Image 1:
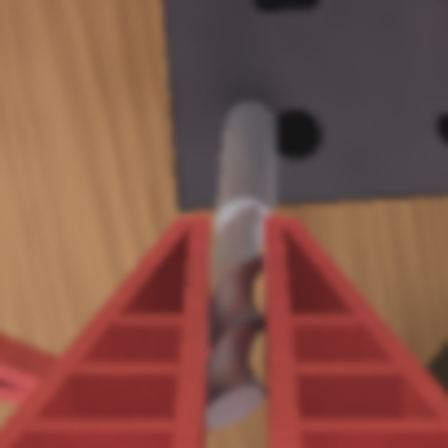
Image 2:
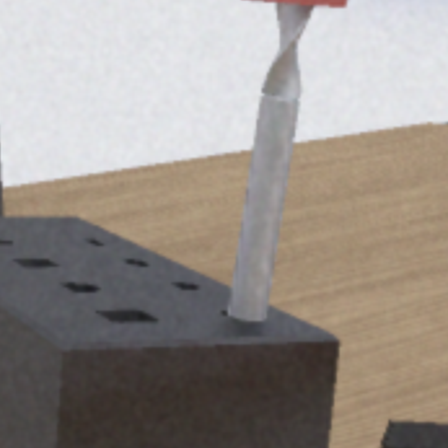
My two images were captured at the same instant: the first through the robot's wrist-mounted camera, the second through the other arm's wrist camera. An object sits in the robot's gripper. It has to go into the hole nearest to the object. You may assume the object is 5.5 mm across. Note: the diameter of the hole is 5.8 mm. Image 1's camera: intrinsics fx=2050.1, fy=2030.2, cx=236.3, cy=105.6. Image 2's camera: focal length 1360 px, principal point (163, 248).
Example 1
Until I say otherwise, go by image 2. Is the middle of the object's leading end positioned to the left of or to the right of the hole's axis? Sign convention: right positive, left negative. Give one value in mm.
1
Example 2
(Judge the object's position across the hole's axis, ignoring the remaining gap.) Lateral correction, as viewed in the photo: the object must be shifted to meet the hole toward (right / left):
Left
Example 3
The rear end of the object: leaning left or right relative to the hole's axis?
right
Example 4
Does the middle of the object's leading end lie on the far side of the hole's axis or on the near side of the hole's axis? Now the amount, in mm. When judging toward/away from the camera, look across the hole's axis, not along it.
near side, 5 mm
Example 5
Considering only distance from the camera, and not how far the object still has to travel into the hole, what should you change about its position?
Move it farther from the camera
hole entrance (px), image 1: (295, 135)
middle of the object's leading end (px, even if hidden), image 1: (250, 123)
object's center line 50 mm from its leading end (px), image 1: (239, 301)
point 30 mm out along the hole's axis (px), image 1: (303, 218)
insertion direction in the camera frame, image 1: [0.00, -0.26, 0.97]
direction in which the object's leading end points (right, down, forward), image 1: [0.03, -0.31, 0.95]
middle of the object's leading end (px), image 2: (246, 319)
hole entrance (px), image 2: (240, 313)
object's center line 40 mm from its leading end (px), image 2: (290, 36)
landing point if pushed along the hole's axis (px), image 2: (245, 321)
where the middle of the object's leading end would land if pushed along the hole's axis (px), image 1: (250, 123)
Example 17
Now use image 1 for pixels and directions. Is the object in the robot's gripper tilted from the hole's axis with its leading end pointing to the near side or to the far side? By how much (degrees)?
near side, 3 degrees
